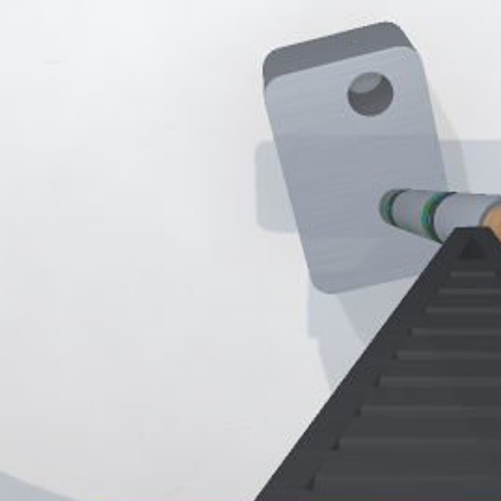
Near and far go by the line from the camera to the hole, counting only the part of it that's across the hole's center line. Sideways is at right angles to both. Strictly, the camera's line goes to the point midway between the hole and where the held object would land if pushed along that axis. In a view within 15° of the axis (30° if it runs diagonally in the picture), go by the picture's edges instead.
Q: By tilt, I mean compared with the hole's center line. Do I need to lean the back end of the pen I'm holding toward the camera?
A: No.

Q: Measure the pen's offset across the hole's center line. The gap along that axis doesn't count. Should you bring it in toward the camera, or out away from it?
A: In toward the camera

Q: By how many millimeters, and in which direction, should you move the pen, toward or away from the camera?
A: 16.5 mm toward the camera

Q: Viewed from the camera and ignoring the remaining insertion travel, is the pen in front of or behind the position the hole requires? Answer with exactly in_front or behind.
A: behind
